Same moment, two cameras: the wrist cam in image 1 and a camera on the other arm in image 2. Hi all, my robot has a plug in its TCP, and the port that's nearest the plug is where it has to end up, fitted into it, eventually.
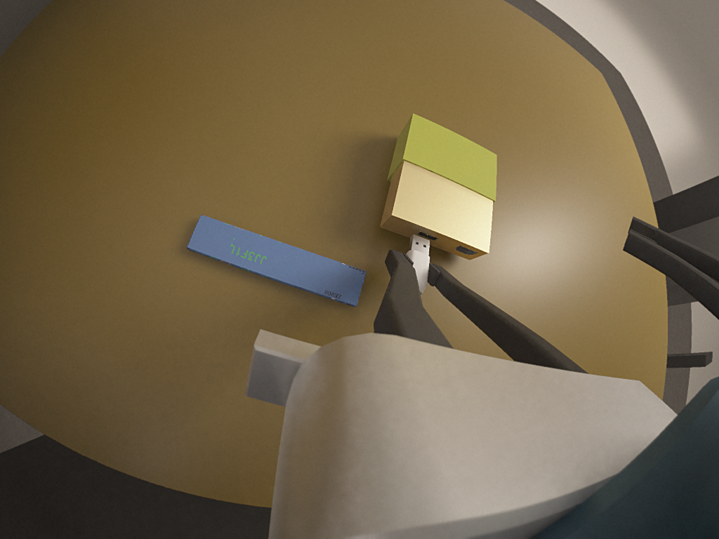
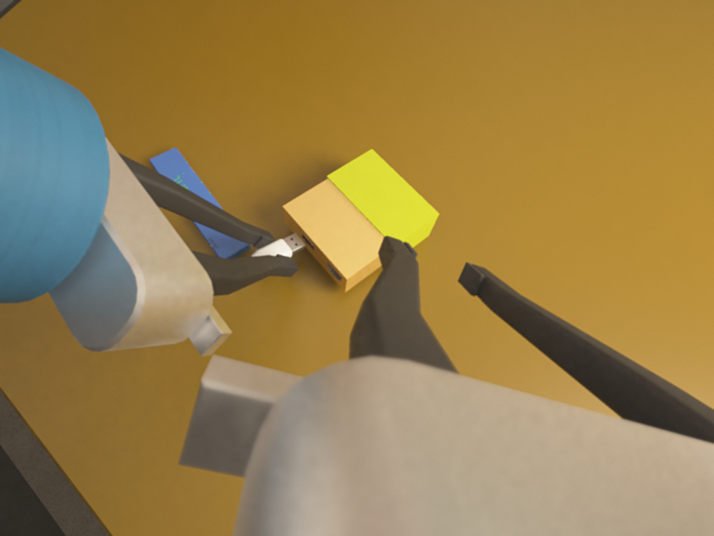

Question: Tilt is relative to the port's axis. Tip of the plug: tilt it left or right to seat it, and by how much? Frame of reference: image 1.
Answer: Right by 4°
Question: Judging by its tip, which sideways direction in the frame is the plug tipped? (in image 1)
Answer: Left
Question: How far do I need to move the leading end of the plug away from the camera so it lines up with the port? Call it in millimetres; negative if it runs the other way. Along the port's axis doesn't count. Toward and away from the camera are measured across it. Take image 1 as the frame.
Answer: 2
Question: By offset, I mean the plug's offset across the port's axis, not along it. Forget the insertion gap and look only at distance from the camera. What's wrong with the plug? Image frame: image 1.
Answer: Too close to the camera.
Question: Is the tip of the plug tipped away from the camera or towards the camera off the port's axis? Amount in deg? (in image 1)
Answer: 11° away
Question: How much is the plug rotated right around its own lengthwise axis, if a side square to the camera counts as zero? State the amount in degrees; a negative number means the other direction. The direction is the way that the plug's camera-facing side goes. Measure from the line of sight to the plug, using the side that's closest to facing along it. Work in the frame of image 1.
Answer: 24
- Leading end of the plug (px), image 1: (420,238)
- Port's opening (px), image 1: (427,236)
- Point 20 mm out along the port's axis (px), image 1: (422,265)
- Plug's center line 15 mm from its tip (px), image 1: (417,259)
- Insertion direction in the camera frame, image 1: [0.24, -0.94, 0.24]
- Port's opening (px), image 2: (308,242)
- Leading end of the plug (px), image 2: (300,240)
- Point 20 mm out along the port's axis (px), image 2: (284,257)
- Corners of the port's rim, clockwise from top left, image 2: (302,234), (313,246), (313,250), (302,237)
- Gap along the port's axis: 3 mm
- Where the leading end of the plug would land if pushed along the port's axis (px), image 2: (304,237)
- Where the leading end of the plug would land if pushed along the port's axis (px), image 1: (421,233)
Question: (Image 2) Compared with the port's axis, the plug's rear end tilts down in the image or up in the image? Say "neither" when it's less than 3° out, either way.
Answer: Up
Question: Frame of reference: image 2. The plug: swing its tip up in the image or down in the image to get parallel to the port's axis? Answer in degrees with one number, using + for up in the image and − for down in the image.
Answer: 6
